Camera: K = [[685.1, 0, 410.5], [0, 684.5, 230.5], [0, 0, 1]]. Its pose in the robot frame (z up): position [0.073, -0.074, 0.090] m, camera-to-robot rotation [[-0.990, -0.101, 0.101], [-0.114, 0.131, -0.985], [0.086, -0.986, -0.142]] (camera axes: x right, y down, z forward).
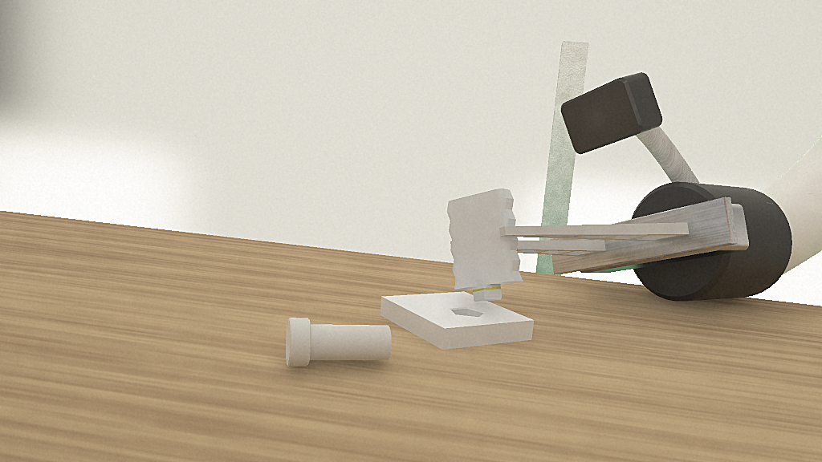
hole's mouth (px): (467, 311)
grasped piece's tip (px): (489, 300)
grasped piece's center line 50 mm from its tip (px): (478, 197)
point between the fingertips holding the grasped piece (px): (476, 238)
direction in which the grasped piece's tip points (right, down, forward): [0.08, 0.98, -0.16]
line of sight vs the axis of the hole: 75.6°
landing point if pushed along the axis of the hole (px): (488, 309)
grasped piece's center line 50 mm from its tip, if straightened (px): (500, 196)
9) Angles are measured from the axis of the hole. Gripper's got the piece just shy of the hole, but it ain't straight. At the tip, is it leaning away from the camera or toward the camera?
Toward
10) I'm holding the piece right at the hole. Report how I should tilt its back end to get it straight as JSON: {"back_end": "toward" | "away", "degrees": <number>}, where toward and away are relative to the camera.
{"back_end": "toward", "degrees": 16.2}
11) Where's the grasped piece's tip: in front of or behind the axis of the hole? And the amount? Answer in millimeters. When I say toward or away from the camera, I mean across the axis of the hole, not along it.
behind, 9 mm
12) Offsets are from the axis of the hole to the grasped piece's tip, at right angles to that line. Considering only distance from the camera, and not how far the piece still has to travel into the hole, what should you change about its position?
Move it closer to the camera
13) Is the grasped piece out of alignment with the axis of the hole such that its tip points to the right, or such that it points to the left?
right
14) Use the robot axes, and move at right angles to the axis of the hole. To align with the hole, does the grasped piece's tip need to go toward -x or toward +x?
+x
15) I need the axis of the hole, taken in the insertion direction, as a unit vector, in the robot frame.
[0.00, 0.00, -1.00]
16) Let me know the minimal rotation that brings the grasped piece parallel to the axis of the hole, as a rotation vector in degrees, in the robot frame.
[-16, -12, 0]
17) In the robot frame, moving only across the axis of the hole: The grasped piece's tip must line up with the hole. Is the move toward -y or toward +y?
+y
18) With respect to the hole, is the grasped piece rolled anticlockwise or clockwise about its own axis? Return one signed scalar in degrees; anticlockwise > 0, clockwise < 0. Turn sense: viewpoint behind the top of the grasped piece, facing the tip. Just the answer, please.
+17.2
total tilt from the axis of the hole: 19.9°
